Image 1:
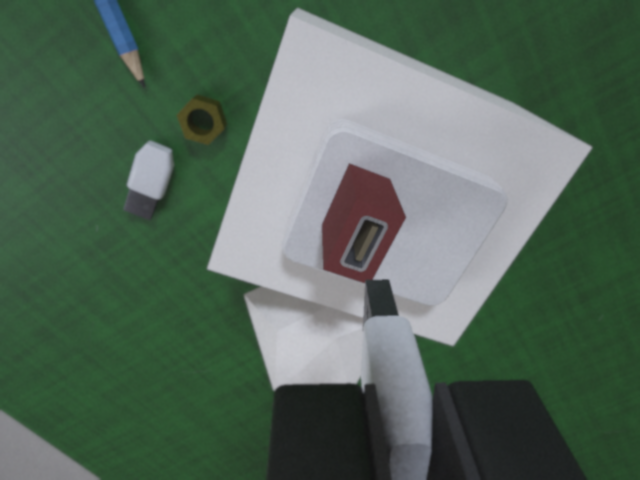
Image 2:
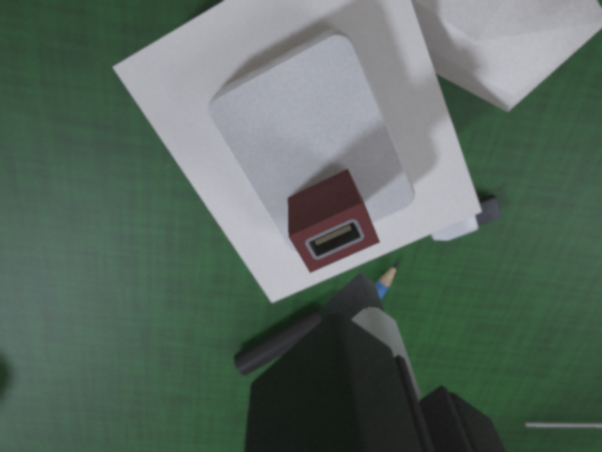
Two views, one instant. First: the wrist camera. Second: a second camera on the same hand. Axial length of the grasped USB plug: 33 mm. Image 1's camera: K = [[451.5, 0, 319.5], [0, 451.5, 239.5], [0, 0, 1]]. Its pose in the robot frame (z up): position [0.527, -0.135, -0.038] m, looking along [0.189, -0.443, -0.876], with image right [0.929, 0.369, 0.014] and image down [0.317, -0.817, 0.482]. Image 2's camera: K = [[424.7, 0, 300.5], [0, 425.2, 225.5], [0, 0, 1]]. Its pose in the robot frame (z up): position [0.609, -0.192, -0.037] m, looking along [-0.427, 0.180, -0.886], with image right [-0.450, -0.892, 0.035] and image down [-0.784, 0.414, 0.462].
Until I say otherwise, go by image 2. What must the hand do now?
Turn the grasped USB plug 22 degrees clockwise, as seen from its back end. Then slide it straight in.
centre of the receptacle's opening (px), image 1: [363, 244]
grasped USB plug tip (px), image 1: [375, 305]
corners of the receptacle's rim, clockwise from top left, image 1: [364, 218], [384, 225], [362, 269], [343, 262]
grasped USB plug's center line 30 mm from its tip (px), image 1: [403, 446]
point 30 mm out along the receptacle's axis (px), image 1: [380, 328]
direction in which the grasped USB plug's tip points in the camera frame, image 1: [-0.01, -0.48, 0.88]
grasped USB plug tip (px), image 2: [346, 296]
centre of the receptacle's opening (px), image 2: [334, 239]
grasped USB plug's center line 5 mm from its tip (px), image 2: [350, 312]
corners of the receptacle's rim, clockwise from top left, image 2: [307, 242], [353, 221], [361, 237], [316, 257]
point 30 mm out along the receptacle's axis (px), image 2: [351, 318]
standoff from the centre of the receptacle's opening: 23.2 mm
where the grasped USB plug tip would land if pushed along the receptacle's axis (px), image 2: [334, 239]
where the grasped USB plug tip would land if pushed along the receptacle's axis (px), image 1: [363, 244]
